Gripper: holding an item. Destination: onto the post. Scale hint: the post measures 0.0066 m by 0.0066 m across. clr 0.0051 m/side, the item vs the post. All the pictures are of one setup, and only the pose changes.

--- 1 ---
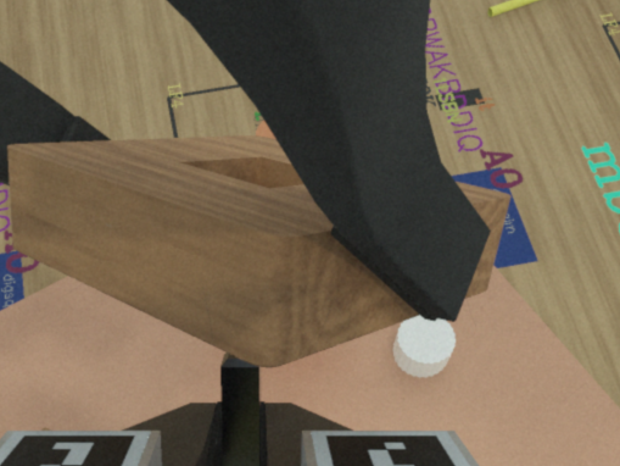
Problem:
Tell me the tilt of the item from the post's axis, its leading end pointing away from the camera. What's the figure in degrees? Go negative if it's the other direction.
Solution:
5
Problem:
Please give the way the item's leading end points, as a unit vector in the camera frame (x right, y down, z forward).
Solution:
[-0.10, 0.88, 0.45]

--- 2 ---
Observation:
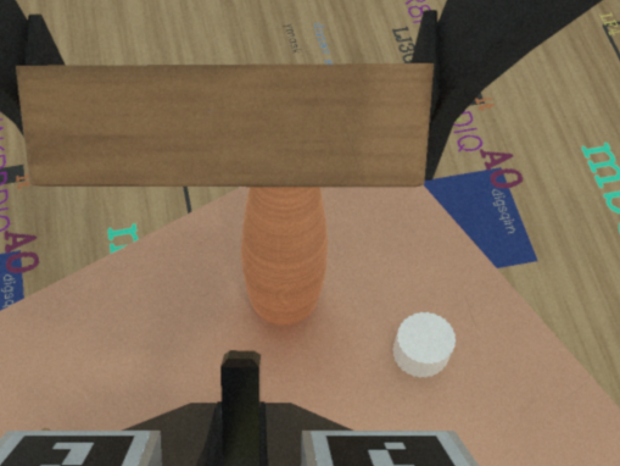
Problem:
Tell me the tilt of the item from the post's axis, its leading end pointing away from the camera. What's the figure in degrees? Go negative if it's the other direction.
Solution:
0
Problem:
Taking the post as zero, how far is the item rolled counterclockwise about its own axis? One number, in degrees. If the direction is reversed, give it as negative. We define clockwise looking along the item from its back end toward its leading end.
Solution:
0
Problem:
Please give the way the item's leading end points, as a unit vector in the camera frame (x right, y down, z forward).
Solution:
[0.00, 0.92, 0.38]

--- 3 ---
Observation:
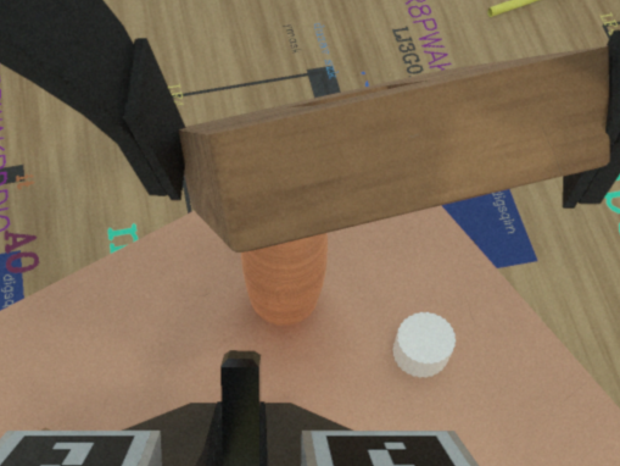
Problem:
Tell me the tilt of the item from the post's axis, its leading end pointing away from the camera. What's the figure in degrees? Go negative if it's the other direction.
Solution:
1
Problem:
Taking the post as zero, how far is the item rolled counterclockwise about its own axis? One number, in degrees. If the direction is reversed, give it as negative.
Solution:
14
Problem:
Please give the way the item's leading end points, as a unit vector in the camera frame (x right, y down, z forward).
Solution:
[0.20, 0.90, 0.39]

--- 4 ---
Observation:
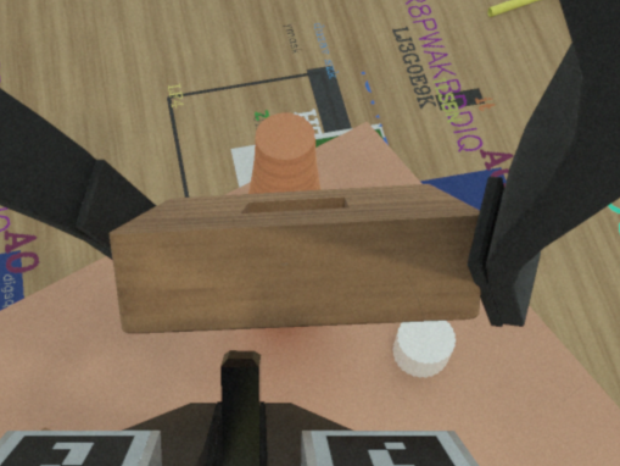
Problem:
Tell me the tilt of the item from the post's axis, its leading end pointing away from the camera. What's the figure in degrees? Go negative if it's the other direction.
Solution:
-2
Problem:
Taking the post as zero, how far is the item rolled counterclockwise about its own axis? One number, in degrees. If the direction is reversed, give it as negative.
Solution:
0
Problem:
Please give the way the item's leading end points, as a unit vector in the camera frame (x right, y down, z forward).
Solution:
[0.06, 0.93, 0.35]

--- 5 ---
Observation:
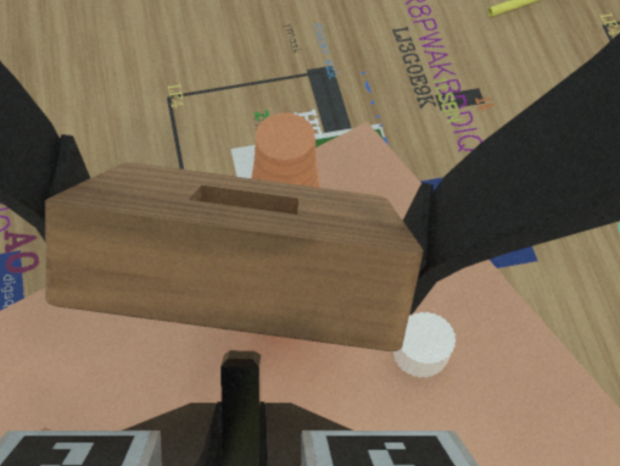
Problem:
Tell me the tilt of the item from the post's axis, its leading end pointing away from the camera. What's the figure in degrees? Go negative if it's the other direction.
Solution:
2
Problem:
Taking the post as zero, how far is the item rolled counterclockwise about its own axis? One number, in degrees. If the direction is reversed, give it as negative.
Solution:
0
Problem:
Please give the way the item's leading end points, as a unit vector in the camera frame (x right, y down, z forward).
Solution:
[-0.12, 0.91, 0.41]

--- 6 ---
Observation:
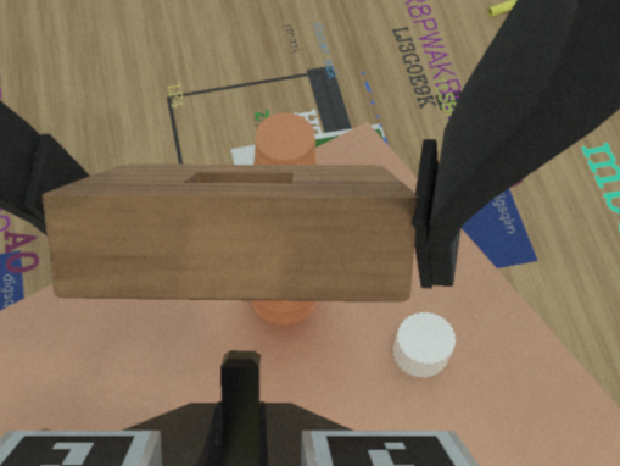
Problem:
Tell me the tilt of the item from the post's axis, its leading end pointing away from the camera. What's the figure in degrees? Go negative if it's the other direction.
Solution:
0
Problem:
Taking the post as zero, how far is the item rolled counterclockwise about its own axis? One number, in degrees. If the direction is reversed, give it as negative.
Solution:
0
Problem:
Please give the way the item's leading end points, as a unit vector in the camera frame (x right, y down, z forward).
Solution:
[0.00, 0.92, 0.38]

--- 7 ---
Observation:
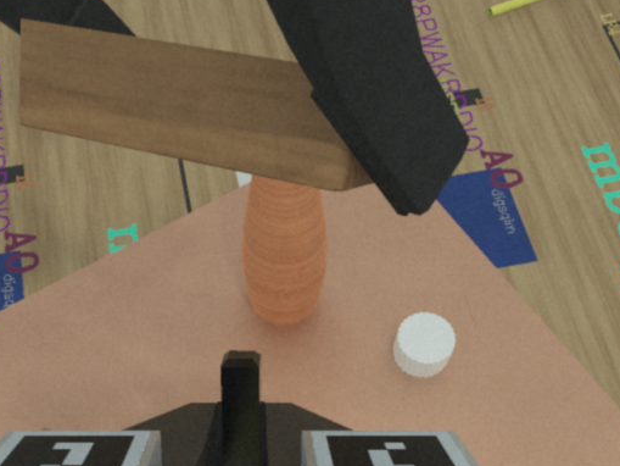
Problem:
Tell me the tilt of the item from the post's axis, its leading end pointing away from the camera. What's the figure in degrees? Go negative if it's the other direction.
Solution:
2
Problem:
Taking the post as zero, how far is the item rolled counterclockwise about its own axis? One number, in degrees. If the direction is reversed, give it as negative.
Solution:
-20
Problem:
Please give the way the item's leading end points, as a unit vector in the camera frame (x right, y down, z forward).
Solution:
[-0.15, 0.90, 0.40]

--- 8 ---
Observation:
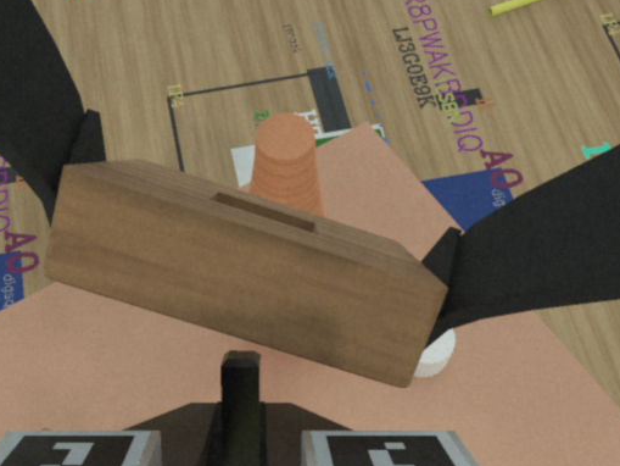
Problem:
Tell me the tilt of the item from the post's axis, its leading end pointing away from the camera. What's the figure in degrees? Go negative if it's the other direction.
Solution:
-2
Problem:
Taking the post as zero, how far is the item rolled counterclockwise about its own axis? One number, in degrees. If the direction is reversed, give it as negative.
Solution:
0
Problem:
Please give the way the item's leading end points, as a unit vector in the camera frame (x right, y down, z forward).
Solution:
[-0.29, 0.90, 0.33]
